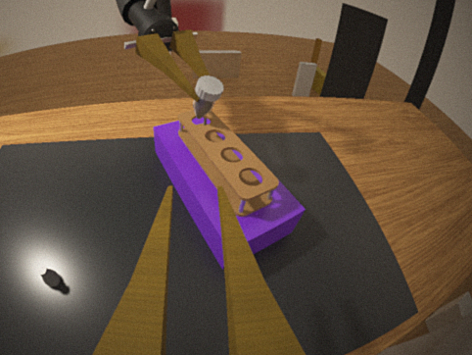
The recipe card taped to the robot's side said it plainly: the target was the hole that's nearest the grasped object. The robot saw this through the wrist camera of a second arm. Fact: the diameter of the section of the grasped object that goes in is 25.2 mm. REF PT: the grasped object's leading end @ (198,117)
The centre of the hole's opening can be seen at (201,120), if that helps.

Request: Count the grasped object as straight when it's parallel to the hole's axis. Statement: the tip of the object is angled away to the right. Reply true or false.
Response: false

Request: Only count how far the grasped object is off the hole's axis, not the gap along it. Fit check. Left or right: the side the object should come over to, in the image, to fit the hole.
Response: Right

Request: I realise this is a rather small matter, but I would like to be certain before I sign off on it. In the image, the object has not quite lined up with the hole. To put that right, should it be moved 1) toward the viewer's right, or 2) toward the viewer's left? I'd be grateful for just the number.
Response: 1

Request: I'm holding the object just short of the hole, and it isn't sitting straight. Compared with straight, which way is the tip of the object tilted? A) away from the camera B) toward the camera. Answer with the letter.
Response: A

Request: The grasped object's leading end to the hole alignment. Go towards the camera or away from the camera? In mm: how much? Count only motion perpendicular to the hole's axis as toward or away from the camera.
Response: Hard to tell from this view: probably between 10 mm towards and 1 mm away. A closer look or another angle would help.

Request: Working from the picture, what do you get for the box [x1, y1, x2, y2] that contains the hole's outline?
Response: [191, 114, 211, 125]

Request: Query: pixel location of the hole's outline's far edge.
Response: (201,114)

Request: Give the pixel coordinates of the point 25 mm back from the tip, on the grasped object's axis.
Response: (203,105)

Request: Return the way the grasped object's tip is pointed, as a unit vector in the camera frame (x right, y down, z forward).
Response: [-0.21, 0.52, 0.83]

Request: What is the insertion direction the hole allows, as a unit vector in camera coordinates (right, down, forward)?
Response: [-0.02, 0.76, 0.65]

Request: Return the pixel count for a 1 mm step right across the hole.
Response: 0.8

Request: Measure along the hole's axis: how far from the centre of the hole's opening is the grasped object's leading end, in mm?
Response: 2 mm

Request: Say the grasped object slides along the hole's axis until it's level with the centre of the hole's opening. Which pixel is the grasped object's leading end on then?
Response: (198,118)

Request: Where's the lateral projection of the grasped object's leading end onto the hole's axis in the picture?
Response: (201,118)
